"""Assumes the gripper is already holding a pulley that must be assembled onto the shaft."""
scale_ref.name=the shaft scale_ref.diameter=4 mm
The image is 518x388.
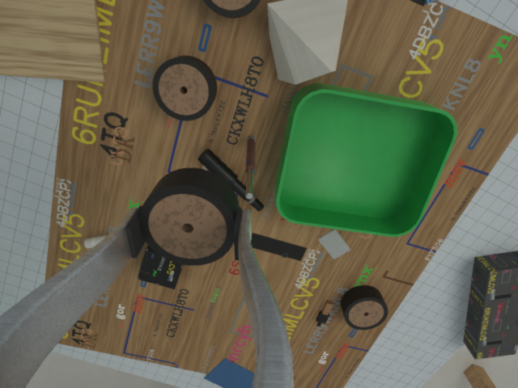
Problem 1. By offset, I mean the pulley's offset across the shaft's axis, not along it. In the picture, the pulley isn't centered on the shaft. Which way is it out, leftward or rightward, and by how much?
Leftward, 27.2 mm
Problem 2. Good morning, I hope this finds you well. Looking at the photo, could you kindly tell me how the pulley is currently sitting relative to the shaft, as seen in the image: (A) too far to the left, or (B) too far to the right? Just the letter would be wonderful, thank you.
A
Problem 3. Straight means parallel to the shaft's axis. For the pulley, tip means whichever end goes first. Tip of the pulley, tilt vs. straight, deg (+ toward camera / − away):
3.4°
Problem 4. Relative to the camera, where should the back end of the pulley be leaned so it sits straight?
Toward the camera
